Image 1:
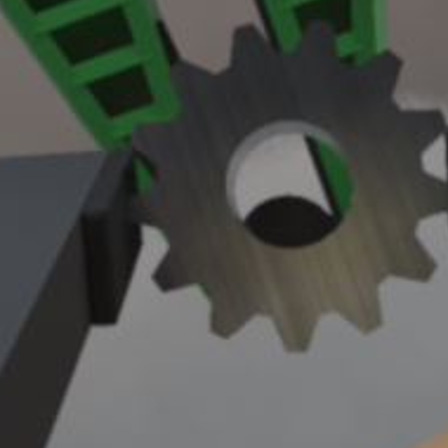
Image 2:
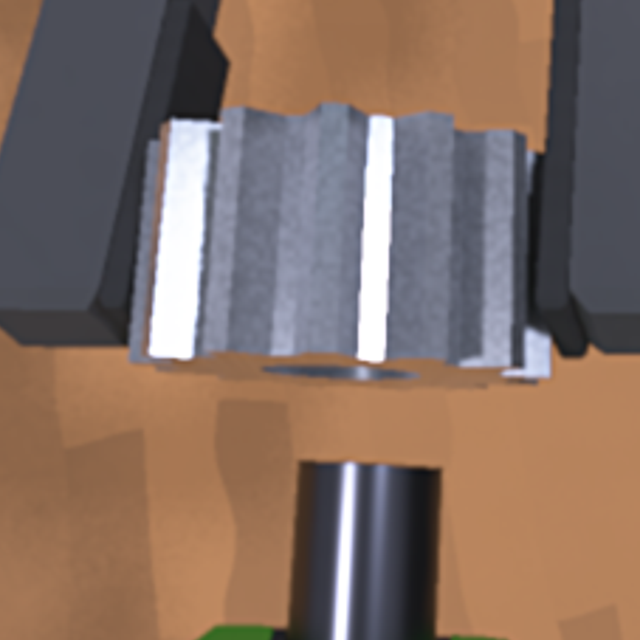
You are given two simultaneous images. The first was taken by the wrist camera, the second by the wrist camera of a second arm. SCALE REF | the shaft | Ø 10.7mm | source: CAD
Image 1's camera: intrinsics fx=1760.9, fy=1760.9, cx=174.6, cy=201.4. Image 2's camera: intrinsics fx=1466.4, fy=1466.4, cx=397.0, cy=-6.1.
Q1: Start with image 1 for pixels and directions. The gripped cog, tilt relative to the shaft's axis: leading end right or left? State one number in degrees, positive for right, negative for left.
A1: -1
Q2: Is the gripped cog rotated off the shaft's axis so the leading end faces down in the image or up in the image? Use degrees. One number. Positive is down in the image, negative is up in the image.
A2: -2
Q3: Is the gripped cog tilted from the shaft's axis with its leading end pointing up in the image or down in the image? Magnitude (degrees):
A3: Up, 2°
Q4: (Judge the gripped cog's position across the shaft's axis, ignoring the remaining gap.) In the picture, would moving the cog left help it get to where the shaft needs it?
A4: Yes
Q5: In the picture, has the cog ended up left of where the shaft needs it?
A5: No
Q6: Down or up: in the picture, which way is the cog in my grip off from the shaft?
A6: up
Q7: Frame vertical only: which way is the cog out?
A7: Toward the top
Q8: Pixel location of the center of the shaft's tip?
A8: (288, 247)
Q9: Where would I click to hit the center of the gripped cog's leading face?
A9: (293, 191)
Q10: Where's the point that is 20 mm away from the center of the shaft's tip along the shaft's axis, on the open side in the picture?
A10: (278, 238)
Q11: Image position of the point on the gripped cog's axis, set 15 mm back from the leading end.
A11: (289, 185)
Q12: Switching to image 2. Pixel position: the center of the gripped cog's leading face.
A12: (340, 372)
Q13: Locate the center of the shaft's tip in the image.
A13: (370, 463)
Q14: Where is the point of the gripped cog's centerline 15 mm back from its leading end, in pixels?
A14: (350, 166)
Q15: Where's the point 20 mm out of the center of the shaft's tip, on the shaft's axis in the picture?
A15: (384, 192)
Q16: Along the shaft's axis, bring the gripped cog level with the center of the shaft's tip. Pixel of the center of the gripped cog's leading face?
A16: (335, 462)
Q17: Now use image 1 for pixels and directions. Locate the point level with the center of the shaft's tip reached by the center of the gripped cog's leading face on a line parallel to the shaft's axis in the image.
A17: (295, 196)
